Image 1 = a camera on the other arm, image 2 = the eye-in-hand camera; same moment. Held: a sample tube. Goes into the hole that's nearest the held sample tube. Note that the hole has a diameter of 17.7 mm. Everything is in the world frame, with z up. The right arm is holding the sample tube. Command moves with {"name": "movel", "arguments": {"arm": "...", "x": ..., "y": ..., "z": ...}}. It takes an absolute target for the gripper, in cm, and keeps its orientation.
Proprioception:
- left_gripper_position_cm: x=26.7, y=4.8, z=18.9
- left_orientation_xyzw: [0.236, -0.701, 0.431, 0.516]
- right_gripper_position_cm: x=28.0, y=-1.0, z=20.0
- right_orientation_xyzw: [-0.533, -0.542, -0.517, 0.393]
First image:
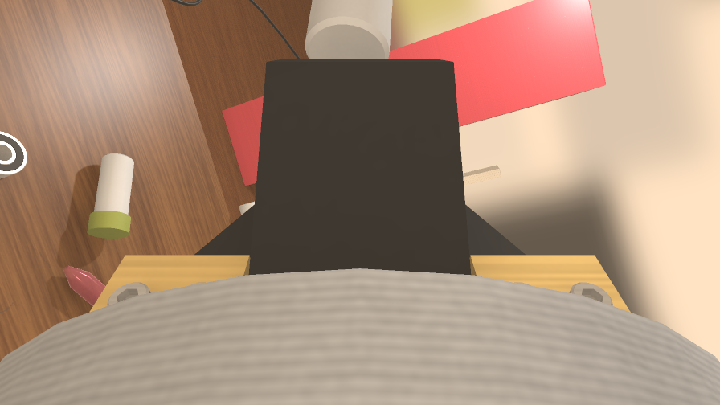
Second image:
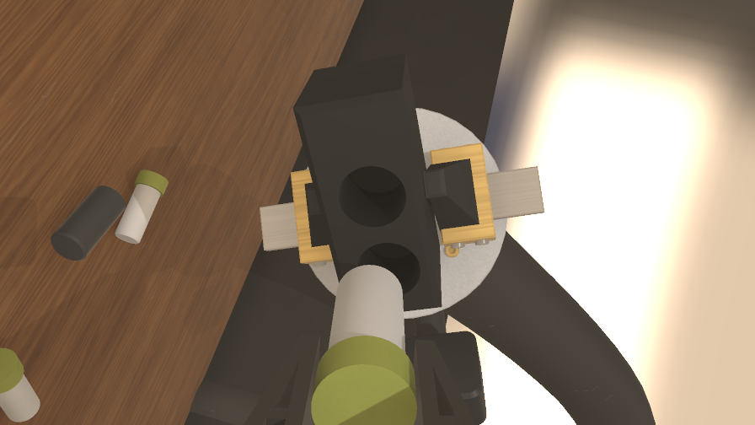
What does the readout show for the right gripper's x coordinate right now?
28.0
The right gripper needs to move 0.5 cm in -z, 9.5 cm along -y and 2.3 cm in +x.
{"name": "movel", "arguments": {"arm": "right", "x": 30.3, "y": -10.5, "z": 19.5}}
